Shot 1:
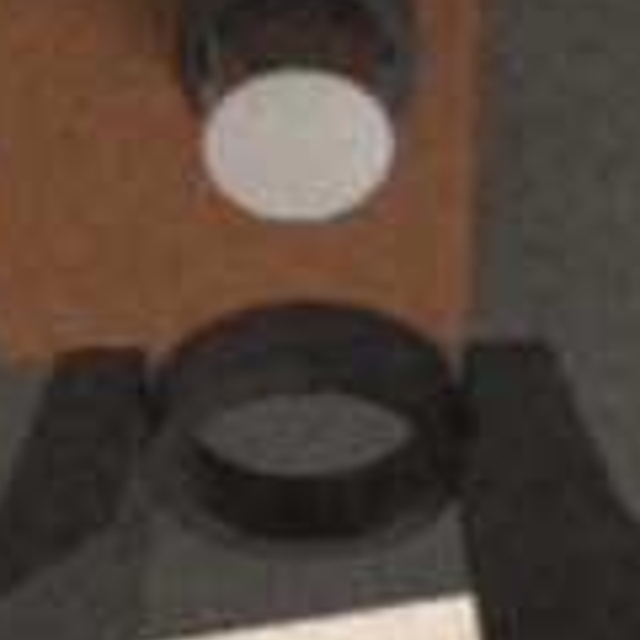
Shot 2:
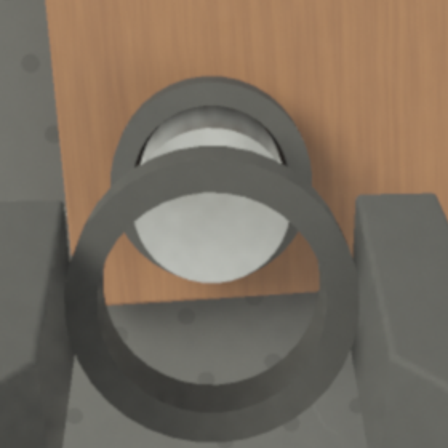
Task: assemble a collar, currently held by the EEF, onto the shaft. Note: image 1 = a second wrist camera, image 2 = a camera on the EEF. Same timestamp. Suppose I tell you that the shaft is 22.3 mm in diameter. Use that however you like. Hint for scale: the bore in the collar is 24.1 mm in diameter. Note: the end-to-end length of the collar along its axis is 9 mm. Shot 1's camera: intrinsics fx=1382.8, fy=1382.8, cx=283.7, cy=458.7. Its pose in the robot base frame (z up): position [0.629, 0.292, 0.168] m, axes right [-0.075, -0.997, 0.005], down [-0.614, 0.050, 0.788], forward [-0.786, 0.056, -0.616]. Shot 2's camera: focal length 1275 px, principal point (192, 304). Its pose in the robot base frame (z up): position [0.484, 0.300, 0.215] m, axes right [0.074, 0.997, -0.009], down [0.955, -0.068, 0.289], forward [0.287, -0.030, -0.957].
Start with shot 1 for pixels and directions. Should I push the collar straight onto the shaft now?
Yes. It's lined up and straight, so guide it straight on.
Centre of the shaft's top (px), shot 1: (297, 149)
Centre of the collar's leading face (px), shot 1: (304, 404)
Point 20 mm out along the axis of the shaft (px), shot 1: (299, 267)
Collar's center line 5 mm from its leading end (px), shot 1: (305, 442)
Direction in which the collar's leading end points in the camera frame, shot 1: [-0.01, -0.79, 0.61]
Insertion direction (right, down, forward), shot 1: [0.00, -0.79, 0.62]
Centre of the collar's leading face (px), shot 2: (211, 283)
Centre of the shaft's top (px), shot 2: (211, 206)
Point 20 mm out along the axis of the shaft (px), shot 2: (212, 241)
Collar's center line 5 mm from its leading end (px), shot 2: (211, 295)
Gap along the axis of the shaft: 40 mm
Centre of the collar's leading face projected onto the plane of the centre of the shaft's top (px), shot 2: (209, 206)
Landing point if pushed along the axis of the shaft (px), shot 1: (299, 149)
